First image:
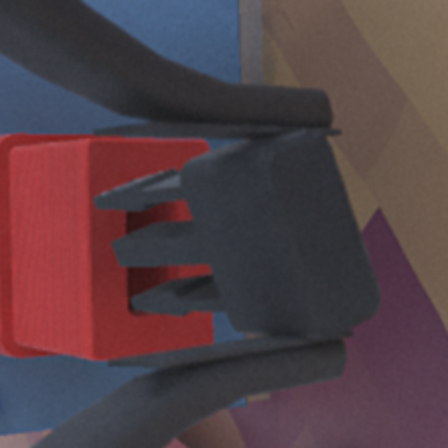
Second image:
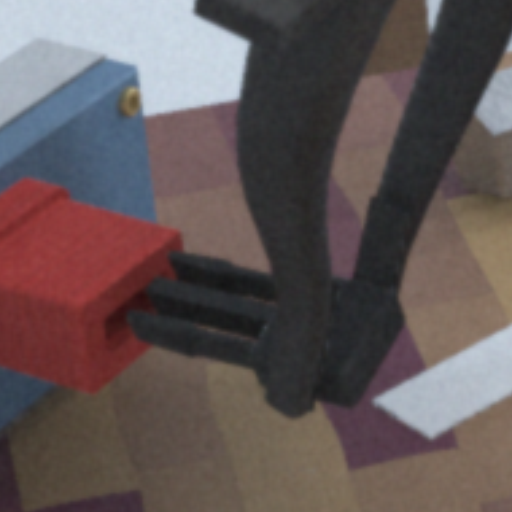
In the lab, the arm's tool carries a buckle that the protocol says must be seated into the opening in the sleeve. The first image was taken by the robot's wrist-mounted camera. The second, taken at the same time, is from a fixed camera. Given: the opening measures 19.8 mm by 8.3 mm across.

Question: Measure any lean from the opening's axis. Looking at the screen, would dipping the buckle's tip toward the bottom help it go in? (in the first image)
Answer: No
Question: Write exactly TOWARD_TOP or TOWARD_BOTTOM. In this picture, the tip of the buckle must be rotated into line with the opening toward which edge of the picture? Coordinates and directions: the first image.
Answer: TOWARD_TOP
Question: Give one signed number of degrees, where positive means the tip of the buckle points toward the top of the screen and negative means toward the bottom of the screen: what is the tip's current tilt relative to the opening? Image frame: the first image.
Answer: -2
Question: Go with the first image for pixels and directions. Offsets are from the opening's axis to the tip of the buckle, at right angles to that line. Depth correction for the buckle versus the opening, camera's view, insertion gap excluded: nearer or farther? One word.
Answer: farther
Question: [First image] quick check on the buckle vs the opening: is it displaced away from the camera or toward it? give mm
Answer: toward the camera, 5 mm
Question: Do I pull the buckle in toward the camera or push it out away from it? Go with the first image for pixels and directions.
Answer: Push it out away from the camera, 5 mm.
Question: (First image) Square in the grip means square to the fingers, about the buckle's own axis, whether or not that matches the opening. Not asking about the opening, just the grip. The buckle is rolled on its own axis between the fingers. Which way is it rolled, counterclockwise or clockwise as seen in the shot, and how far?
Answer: Counterclockwise, 19°
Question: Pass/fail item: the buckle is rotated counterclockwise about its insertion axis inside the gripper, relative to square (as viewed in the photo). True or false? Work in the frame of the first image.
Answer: True
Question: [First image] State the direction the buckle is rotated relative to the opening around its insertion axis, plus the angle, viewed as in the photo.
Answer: counterclockwise, 20°
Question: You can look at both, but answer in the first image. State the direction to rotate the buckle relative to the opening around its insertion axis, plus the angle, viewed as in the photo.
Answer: clockwise, 20°
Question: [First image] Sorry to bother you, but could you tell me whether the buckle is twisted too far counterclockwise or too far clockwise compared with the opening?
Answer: Counterclockwise
